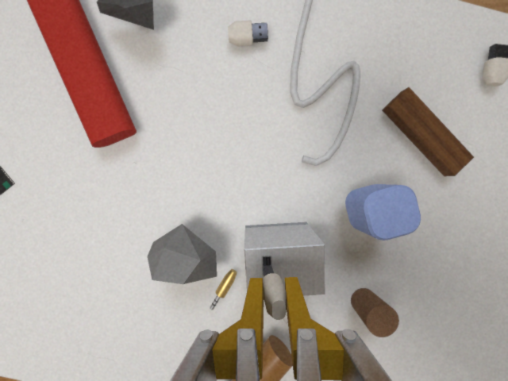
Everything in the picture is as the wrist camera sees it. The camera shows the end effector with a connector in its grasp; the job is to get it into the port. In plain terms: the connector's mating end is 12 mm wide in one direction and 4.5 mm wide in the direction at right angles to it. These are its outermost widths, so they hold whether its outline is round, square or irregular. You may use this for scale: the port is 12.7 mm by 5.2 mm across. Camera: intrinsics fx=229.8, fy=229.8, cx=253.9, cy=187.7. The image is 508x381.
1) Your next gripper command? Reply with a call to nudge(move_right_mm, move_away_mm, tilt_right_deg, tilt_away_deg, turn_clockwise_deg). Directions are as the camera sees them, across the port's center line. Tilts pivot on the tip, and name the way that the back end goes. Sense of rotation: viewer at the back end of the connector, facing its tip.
nudge(0.2, -1.2, -5, -3, 0)
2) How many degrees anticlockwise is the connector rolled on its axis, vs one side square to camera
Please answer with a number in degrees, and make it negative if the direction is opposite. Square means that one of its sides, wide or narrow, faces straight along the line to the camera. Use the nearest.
-13.1
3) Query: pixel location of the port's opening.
x=267, y=266
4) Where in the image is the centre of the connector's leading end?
x=268, y=274
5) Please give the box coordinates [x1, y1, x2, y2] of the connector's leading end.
[263, 264, 272, 283]
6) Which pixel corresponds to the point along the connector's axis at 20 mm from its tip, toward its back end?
x=274, y=296
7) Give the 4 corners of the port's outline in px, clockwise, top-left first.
x=262, y=256, x=270, y=256, x=271, y=275, x=263, y=275
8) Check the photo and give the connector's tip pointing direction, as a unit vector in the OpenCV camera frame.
[-0.11, -0.19, 0.97]
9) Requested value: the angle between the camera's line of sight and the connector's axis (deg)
33.2
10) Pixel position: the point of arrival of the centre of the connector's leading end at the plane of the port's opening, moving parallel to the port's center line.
x=267, y=267
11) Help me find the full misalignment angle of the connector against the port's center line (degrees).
5.6
